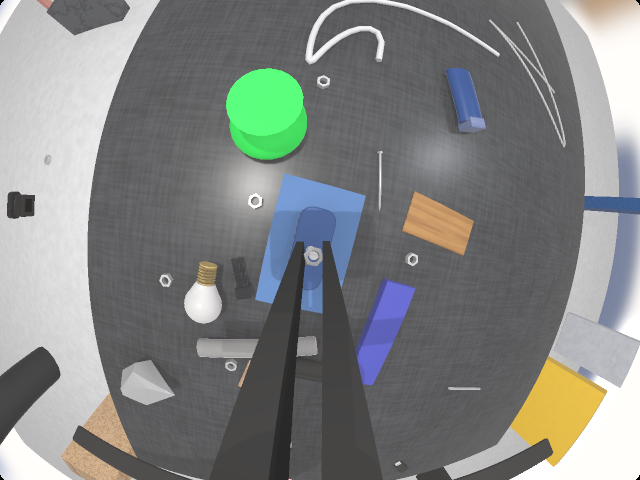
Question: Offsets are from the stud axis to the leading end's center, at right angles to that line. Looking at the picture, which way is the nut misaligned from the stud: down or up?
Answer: Up
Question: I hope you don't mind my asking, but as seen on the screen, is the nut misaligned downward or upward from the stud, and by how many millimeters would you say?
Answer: Upward, 1 mm
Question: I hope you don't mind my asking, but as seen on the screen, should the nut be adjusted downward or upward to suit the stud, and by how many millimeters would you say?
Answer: Downward, 1 mm
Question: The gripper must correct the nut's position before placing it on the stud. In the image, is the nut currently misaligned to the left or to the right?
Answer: To the left
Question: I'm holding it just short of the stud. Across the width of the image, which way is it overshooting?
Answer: To the left.
